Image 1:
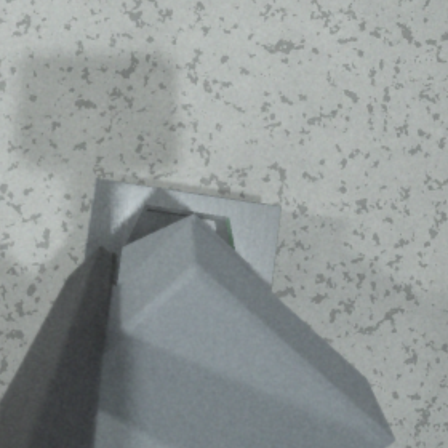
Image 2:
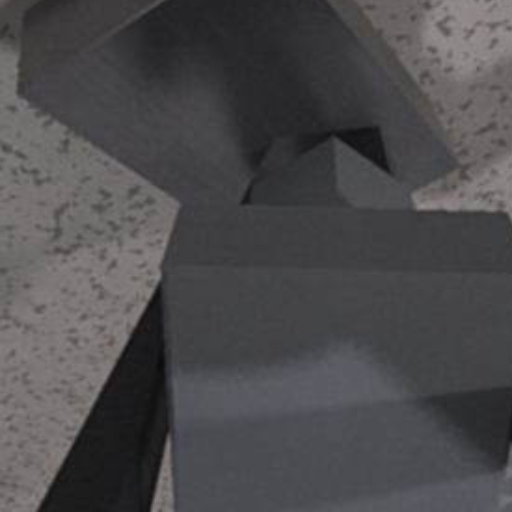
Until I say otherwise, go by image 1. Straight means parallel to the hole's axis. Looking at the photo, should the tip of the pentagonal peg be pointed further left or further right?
It should be pointed further left.

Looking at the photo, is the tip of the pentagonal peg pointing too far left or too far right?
It's pointing too far right.

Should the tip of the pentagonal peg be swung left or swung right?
It should be swung left.

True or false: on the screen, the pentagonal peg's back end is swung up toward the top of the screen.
False

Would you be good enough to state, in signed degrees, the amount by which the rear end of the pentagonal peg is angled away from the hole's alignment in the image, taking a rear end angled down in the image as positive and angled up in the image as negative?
+26°

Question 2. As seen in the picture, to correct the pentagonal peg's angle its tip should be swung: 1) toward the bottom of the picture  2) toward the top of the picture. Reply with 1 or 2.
1
